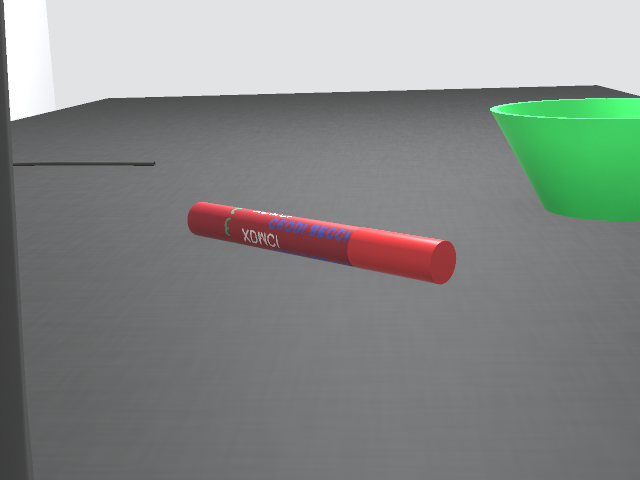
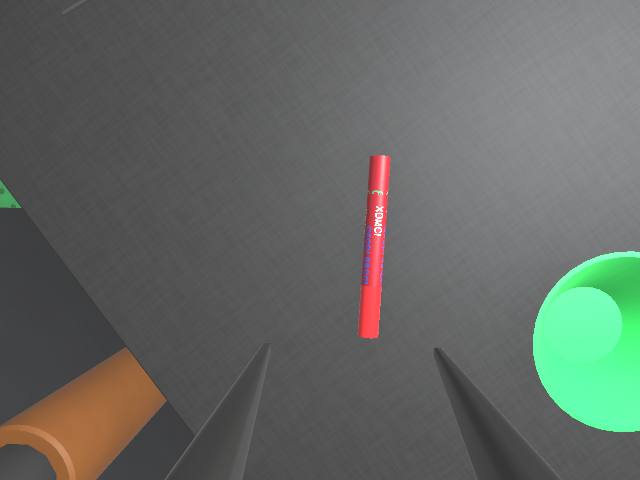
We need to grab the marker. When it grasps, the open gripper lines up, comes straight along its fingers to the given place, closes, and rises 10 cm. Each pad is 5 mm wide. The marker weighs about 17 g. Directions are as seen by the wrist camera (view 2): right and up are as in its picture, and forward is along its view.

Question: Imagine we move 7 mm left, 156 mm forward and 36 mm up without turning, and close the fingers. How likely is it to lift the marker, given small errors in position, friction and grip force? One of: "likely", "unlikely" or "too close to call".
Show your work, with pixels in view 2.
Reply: Open fingertips: (285, 249) and (370, 251)
Their height above the table: 10 mm
Way in: a finger hits the marker at (373, 256).
Answer: unlikely
